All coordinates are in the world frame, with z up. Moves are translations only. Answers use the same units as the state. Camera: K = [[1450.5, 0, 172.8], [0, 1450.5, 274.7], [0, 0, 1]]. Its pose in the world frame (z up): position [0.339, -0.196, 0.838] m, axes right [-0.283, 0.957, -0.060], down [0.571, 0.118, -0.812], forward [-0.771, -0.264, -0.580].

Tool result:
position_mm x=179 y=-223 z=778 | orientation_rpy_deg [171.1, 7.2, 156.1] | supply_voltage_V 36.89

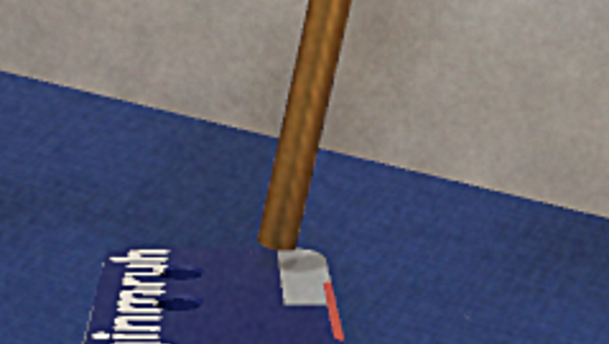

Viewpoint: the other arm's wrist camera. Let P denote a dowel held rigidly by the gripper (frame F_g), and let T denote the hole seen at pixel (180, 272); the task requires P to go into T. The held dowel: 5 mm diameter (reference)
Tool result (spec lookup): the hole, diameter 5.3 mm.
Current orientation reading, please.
[171.1, 7.2, 156.1]
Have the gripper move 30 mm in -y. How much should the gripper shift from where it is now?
x=0 y=-30 z=0
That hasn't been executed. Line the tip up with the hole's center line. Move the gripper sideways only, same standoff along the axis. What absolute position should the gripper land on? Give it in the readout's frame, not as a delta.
x=182 y=-234 z=779
